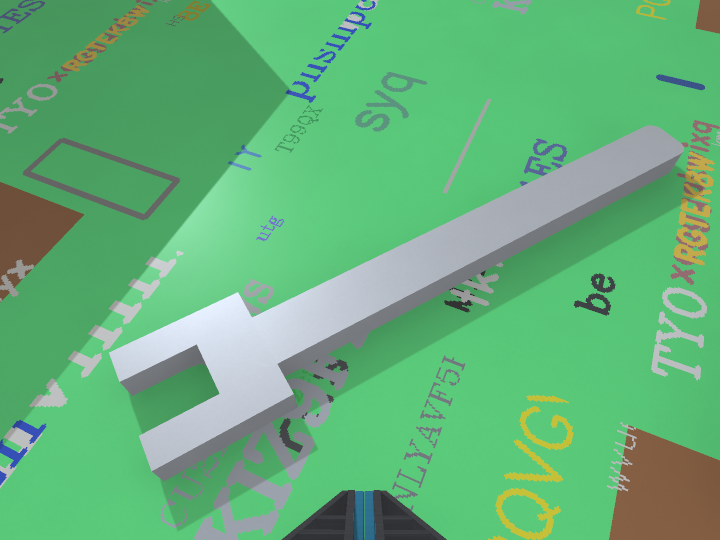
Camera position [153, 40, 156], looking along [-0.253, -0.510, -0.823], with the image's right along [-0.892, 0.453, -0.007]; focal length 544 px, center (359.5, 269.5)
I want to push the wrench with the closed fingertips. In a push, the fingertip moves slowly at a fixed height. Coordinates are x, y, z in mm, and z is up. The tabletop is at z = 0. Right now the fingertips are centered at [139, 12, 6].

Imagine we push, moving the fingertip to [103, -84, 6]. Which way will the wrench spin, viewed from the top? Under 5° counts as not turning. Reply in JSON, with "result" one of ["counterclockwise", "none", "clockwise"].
{"result": "clockwise"}

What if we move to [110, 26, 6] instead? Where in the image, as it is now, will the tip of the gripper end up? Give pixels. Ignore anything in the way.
[486, 498]

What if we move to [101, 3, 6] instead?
[466, 405]

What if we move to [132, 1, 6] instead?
[368, 451]
